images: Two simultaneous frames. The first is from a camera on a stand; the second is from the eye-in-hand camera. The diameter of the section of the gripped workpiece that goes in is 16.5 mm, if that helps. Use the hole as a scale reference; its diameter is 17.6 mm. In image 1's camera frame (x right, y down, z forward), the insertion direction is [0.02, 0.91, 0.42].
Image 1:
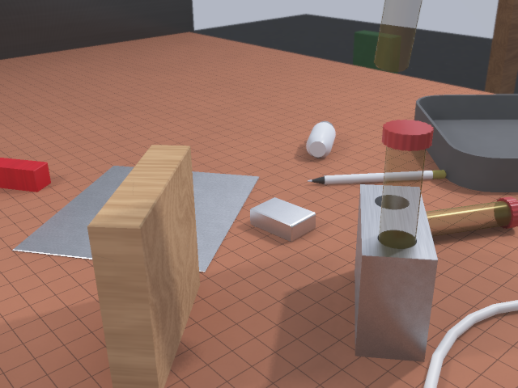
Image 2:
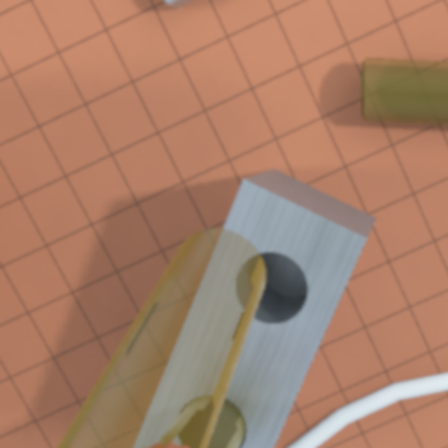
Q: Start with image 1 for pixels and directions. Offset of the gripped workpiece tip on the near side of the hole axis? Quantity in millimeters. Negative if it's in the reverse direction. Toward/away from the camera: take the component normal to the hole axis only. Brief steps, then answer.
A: Leading end at [390, 65], hole at [391, 202]
Gap along the axis ≈ 67.8 mm
Pushed straight in, it lands at [380, 191]
Its miss has a component of 9.3 px to the far side
Scale that way ≈ 0.79 px/mm
Offset = 9.3 / 0.79 = 11.8 mm
So: -11.8
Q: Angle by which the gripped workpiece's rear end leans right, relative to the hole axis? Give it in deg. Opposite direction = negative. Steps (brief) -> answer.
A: Leading end at [390, 65]
20 mm back along its center line: [398, 25]
If it were straight, that would be at [394, 23]
The difference has a component of 4.6 px right
At about 2.18 px/mm, that's 4.6 / 2.18 = 2.1 mm
Its rear end leans asin(2.1 / 20) = 6° that way, so its leading end points left
So: +6
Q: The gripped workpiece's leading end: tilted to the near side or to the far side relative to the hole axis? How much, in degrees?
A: Far side, 10 degrees
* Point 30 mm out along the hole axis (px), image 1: [396, 147]
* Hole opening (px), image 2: [271, 288]
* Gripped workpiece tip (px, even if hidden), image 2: [220, 270]
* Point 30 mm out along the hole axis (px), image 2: [253, 308]
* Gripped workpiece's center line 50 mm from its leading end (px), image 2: [164, 388]
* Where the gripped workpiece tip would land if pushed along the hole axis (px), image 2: [271, 233]
